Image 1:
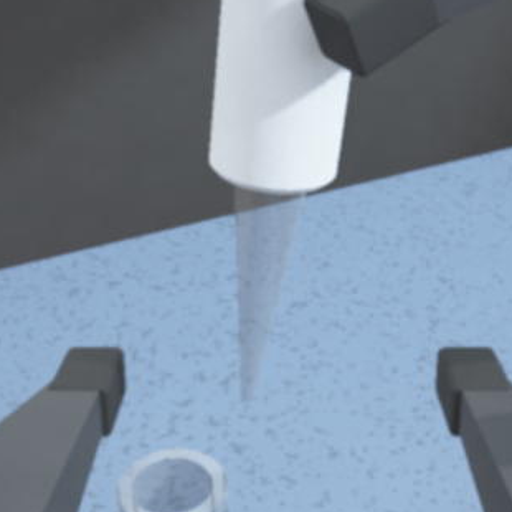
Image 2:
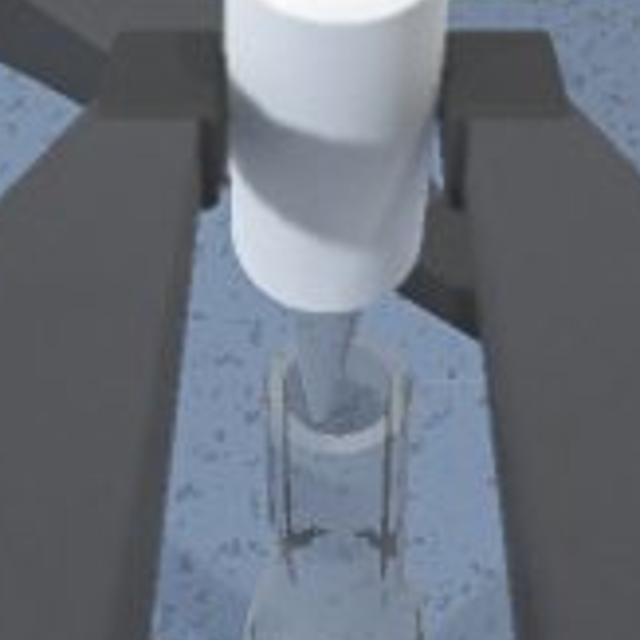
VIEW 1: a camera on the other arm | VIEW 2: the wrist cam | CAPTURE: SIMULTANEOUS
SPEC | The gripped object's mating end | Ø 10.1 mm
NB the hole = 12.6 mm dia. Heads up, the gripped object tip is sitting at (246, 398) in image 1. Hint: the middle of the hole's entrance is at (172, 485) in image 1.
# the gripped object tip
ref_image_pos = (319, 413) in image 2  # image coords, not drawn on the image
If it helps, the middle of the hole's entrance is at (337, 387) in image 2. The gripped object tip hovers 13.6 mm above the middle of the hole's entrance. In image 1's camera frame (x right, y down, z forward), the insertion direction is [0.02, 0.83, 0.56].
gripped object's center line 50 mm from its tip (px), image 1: (283, 71)
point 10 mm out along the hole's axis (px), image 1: (166, 436)
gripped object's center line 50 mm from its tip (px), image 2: (330, 150)
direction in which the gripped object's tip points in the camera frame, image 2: [-0.02, 0.61, 0.79]
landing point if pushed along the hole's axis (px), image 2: (320, 486)
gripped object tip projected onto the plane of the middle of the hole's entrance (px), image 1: (249, 465)
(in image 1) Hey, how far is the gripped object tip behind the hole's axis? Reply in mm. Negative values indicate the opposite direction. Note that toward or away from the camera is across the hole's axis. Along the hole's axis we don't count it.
+3.1
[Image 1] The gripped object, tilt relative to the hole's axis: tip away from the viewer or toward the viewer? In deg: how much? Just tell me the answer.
toward, 4.7°
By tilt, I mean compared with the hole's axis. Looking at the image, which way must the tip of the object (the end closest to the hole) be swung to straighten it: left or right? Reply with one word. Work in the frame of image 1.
right
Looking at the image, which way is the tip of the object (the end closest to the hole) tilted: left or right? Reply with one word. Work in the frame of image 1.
left
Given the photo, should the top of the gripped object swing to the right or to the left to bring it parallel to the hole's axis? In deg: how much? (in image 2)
left, 1.3°
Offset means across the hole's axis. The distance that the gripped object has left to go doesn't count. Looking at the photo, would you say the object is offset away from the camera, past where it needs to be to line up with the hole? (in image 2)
No
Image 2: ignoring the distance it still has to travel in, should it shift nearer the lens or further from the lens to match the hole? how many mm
further from the lens, 12.6 mm
